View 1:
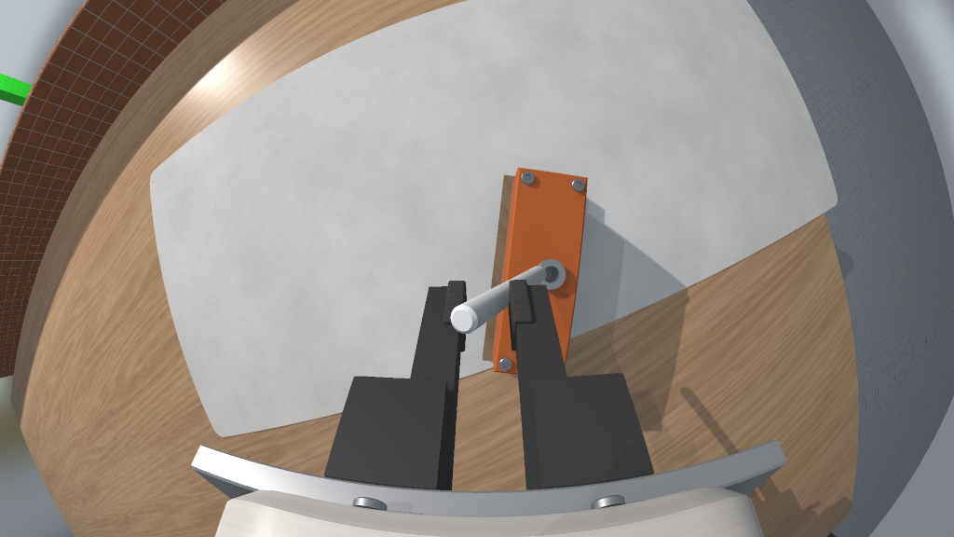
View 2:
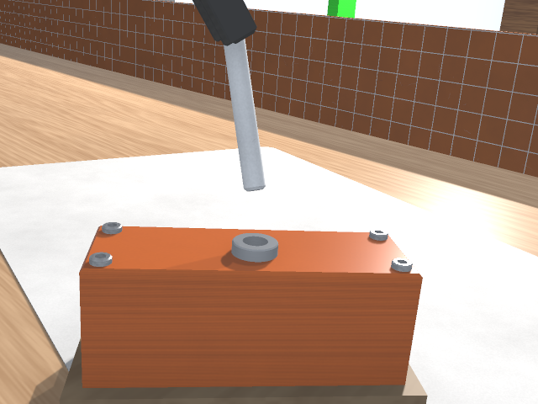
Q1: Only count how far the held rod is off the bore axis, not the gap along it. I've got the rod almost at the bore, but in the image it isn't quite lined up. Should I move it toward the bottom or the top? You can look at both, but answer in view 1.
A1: bottom
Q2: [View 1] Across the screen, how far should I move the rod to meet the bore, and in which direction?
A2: 8.6 mm to the right
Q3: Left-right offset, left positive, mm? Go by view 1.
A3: 8.6 mm
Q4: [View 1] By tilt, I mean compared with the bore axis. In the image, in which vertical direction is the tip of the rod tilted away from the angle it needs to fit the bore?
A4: Up
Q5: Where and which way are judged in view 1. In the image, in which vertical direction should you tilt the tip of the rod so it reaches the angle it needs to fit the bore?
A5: Down
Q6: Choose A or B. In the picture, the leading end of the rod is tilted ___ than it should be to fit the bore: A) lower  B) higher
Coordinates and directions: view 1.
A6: B
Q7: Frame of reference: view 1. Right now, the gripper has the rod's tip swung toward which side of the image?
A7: Right
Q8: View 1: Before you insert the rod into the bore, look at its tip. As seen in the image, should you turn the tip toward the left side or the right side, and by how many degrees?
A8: The left side, 22.3 degrees
